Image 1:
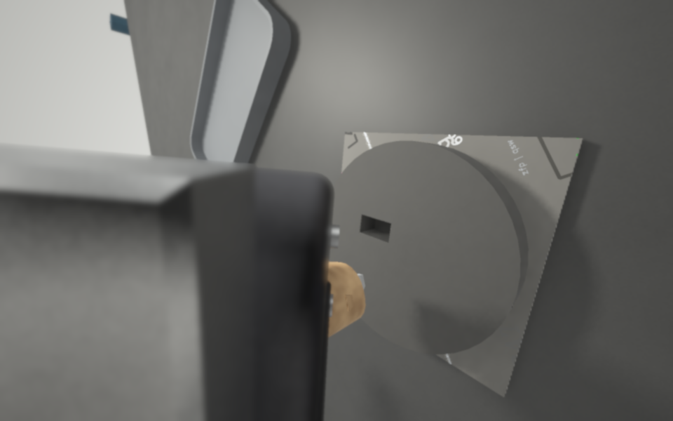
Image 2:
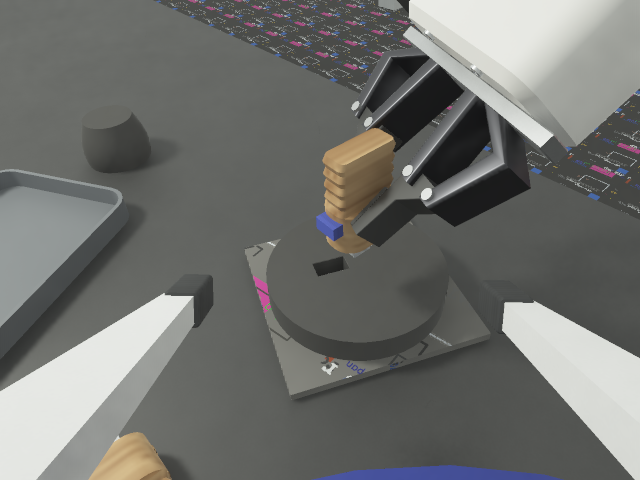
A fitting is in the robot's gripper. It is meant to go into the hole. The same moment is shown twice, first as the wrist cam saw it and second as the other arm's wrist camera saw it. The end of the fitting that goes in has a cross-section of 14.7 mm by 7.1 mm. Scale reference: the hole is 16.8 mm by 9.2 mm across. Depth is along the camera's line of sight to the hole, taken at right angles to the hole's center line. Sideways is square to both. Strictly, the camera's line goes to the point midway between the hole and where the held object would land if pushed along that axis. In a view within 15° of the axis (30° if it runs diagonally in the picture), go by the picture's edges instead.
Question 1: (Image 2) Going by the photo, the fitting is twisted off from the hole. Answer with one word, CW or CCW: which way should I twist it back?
CW
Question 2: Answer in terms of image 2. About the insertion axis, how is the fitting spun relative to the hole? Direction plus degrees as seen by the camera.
CCW 21°
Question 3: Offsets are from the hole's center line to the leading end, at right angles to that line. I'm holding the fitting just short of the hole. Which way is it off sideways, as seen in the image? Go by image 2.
Right.
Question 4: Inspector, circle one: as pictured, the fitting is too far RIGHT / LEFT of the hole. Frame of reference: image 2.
Right
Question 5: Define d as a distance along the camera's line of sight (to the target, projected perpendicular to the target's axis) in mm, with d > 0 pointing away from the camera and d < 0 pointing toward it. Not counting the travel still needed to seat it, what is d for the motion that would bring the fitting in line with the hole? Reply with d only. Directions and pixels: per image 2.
11.3
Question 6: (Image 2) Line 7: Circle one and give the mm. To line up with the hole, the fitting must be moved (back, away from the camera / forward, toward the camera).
Back, away from the camera, 11.3 mm
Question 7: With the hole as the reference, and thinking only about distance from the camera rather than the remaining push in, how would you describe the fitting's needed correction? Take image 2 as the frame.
Further from the camera
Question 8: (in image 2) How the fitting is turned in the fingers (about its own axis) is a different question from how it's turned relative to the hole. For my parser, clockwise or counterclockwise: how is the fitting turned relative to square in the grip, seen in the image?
counterclockwise
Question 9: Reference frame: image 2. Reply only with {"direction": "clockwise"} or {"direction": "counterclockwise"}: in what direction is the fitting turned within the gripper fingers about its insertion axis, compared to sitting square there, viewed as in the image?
{"direction": "counterclockwise"}
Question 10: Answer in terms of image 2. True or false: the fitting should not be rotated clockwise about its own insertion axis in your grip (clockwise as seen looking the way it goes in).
False
